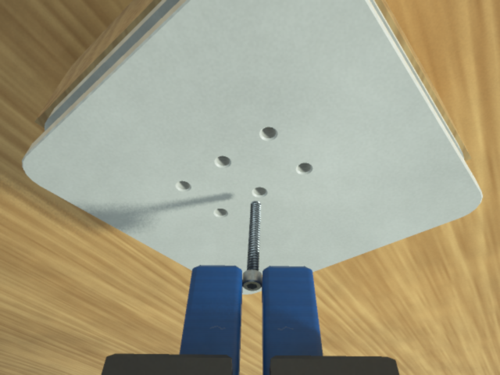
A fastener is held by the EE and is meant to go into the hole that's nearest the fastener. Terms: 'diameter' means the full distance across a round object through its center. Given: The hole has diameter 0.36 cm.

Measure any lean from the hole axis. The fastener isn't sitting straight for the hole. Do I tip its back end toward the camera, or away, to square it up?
Away

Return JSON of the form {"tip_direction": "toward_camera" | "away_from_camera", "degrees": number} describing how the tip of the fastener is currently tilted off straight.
{"tip_direction": "away_from_camera", "degrees": 3.2}

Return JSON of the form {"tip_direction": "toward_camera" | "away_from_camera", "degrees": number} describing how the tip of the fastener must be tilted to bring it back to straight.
{"tip_direction": "toward_camera", "degrees": 3.2}

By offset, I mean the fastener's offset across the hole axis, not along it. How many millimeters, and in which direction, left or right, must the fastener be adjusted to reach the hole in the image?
1 mm, right

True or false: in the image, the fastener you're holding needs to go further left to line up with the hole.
False

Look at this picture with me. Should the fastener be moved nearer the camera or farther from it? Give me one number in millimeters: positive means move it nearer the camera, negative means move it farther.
-1 mm

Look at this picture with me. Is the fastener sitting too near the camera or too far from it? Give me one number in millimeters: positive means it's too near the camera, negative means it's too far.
+1 mm
